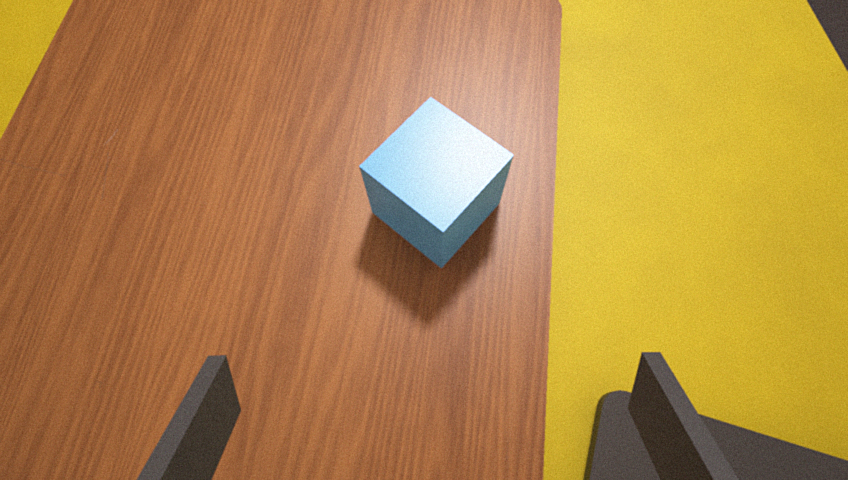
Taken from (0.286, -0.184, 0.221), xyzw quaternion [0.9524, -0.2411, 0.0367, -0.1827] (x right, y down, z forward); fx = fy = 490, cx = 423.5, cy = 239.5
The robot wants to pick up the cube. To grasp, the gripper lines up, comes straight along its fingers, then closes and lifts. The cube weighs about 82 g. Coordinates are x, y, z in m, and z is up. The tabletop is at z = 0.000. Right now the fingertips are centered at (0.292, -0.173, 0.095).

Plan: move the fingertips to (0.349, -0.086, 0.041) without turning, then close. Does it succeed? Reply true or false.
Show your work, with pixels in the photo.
Open fingertips: (336, 142) and (568, 139)
Their height above the table: 0.041 m
Way in: clear.
The fingers overlap it by 0.018 m from their tips.
Width at the pads: 0.063 m
Once gripped, the pads press on it head-on.
Weight: about 82 g
Center of mass: (436, 186)
The pads can hold that.
Answer: true

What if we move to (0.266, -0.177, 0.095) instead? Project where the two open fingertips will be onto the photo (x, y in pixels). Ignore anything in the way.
(139, 452) and (555, 449)
